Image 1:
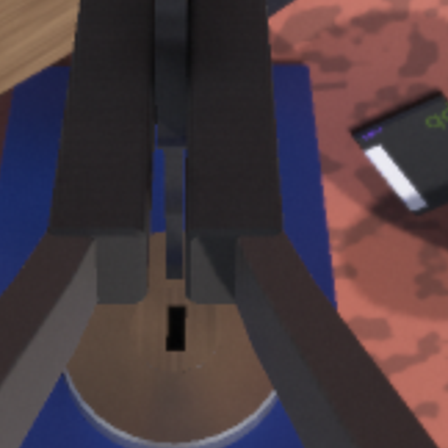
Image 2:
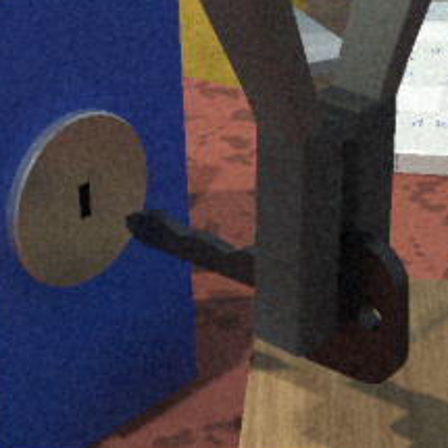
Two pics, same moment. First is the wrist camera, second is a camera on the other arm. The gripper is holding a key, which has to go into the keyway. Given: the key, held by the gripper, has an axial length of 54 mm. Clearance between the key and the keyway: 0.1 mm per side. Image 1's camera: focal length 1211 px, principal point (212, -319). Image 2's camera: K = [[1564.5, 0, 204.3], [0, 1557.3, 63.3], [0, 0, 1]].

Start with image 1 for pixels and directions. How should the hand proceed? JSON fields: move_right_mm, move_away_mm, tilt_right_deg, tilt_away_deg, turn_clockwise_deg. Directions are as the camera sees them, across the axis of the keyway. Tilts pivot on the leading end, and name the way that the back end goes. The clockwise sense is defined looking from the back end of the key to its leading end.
{"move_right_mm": 0.1, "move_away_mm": -0.1, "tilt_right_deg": 0, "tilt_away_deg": 0, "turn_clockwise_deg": 0}
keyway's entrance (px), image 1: (176, 328)
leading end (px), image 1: (175, 273)
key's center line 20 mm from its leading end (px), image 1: (174, 163)
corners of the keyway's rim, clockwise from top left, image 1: (167, 306), (186, 305), (185, 350), (166, 351)
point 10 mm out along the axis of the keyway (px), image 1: (175, 277)
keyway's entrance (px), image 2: (84, 200)
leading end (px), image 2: (130, 218)
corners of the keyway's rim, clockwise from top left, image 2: (78, 186), (89, 181), (91, 215), (80, 220)
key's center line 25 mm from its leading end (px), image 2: (246, 263)
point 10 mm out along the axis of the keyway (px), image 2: (127, 217)
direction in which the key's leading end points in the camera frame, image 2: [-0.74, -0.21, 0.64]
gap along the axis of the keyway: 10.7 mm
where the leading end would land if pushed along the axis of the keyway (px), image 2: (85, 201)
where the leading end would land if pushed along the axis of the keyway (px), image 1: (175, 327)
